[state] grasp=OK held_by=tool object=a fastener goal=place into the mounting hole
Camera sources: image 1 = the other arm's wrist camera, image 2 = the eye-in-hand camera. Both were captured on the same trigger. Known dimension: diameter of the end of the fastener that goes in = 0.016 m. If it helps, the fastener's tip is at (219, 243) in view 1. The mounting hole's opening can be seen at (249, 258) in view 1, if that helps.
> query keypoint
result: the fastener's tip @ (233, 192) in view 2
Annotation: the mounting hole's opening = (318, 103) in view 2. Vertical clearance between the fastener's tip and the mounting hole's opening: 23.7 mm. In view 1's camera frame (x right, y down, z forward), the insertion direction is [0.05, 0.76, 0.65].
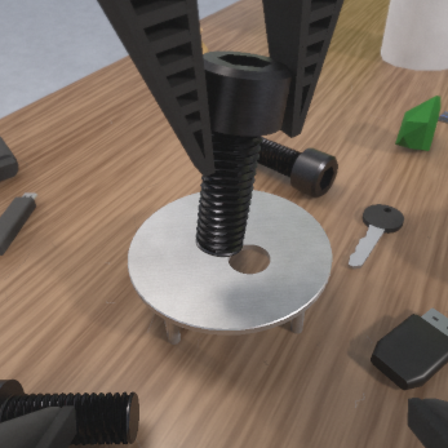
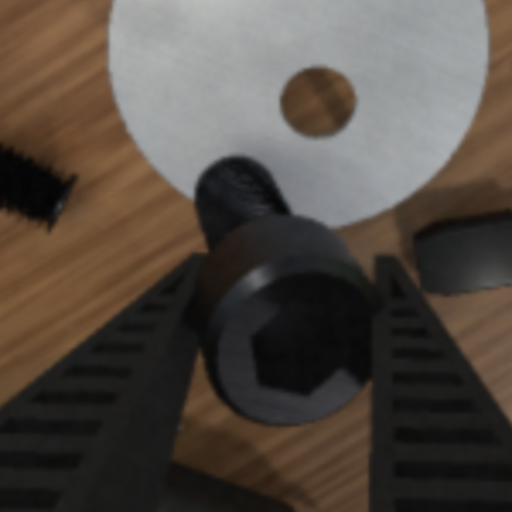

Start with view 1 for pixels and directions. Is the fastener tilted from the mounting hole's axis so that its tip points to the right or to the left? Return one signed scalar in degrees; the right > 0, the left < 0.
-8.9

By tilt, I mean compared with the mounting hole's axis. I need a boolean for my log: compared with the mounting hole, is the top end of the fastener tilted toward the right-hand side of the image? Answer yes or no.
yes

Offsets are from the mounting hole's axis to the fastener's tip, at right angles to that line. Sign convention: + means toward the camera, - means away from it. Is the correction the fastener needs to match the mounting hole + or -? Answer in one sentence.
The correction is -.

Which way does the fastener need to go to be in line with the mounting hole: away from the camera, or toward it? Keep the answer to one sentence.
It needs to go away from the camera.

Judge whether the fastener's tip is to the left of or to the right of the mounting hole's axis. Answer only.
Left

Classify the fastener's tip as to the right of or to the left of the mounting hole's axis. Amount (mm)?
10.5 mm left

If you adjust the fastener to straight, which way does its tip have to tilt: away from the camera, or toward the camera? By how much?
Away from the camera, 7.8 degrees
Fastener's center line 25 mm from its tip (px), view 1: (228, 174)
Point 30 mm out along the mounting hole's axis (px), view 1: (249, 196)
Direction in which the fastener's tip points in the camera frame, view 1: [-0.11, 0.84, 0.54]
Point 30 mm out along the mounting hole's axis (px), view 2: (325, 154)
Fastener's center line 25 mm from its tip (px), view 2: (257, 247)
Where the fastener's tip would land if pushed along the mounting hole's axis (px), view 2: (239, 148)
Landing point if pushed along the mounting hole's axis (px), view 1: (221, 292)
